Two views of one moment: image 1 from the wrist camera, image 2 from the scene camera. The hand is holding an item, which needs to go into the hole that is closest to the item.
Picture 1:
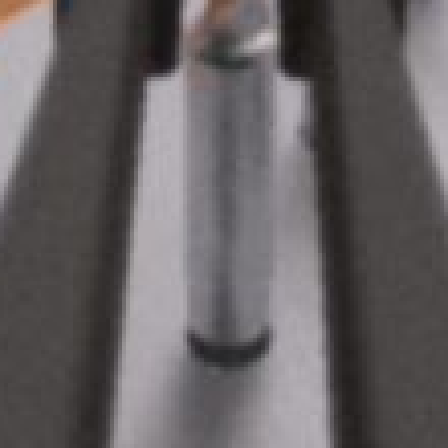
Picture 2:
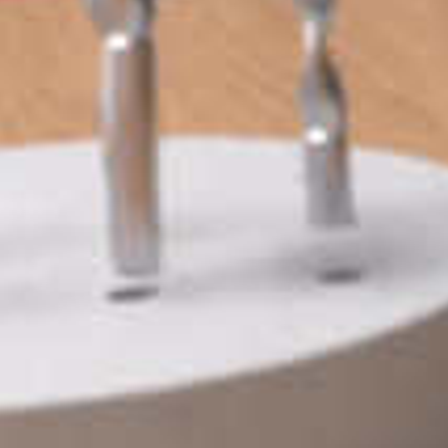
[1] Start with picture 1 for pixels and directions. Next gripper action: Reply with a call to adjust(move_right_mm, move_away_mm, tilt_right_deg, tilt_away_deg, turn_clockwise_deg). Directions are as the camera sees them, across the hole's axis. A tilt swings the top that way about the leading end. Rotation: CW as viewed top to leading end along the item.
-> adjust(0.0, 1.0, 0, 5, 0)
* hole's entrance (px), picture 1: [228, 334]
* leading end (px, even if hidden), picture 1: [228, 317]
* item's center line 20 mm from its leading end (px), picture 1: [230, 153]
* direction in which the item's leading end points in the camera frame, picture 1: [-0.01, 0.85, 0.53]
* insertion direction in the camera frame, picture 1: [-0.01, 0.89, 0.45]
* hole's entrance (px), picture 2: [132, 293]
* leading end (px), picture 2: [136, 272]
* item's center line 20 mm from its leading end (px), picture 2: [131, 131]
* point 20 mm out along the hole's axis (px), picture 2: [114, 155]
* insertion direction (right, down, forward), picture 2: [0.04, 0.89, 0.46]
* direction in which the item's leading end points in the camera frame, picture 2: [-0.04, 0.91, 0.42]
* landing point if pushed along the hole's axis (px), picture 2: [138, 292]
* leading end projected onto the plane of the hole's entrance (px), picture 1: [228, 342]
